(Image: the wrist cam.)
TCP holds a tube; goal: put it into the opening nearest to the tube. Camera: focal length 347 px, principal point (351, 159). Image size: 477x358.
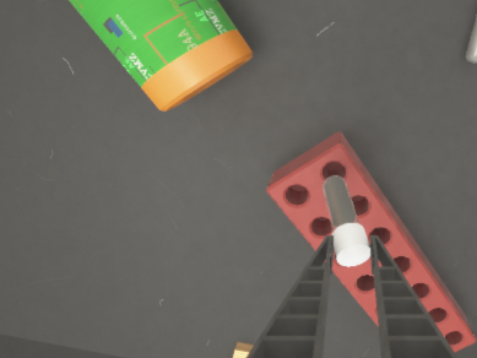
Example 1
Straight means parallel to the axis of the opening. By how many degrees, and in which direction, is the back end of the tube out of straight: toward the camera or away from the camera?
18°, away from the camera
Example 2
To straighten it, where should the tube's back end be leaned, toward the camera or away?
It should be leaned toward the camera.
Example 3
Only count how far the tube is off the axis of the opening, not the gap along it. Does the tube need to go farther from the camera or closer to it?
Farther from the camera, by 5 mm.
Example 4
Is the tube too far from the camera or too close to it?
Too close to the camera, by 5 mm.
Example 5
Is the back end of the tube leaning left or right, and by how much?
Right, 11°
